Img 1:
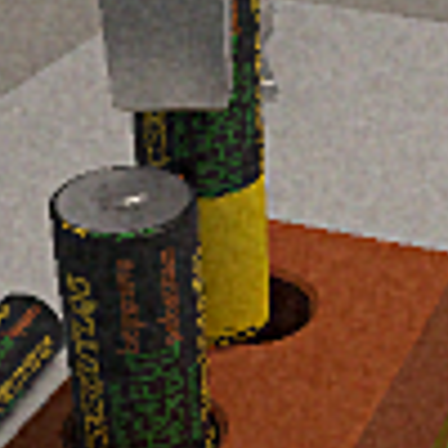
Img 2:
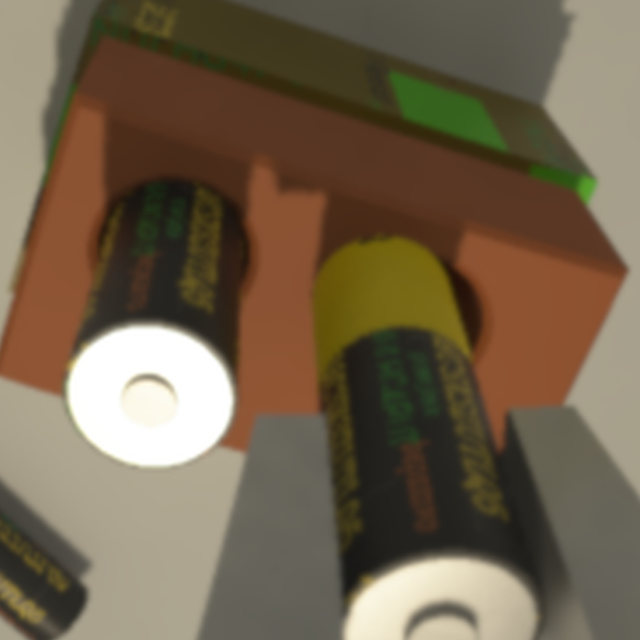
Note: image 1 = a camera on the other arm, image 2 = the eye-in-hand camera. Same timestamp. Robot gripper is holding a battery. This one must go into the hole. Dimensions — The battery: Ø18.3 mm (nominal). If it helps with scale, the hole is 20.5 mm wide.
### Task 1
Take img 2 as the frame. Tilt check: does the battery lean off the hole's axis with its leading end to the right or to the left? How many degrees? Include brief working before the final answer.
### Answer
Leading end at (380, 298)
50 mm back along its center line: (422, 528)
If it were straight, that would be at (427, 528)
The difference has a component of 5.0 px to the left
At about 10.53 px/mm, that's 5.0 / 10.53 = 0.5 mm
Its back end leans asin(0.5 / 50) = 1° that way, so its leading end points to the right
So: 1° right
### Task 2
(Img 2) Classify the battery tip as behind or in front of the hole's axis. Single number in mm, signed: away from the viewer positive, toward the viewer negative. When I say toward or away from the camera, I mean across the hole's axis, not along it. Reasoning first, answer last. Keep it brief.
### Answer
Img 2: leading end at (380, 298), hole at (410, 328)
Img 1: leading end at (209, 313), hole at (245, 302)
Let g be the gap along the axis, d the offset away from img 2's camera, and s the offset to the right in img 2
s ≈ -3.0 mm
In img 2 it looks -4.9 mm out along the axis: 0.48 g + 0.87 d + 0.02 s = -4.9
In img 1 it looks -1.3 mm out along the axis: 0.83 g + 0.07 d + 0.55 s = -1.3
Solving: g = 0.9 mm, d = -6.1 mm
So: -6.1
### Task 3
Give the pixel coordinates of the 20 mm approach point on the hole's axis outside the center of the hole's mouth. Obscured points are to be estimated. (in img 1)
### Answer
(241, 189)
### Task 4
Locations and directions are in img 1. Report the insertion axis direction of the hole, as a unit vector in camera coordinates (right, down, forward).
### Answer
[0.03, 0.92, 0.39]
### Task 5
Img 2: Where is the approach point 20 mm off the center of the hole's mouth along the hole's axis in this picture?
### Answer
(429, 405)
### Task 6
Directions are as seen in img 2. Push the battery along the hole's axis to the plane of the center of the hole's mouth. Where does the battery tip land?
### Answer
(379, 295)
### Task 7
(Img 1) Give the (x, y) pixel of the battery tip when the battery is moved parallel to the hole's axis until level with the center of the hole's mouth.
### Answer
(209, 318)
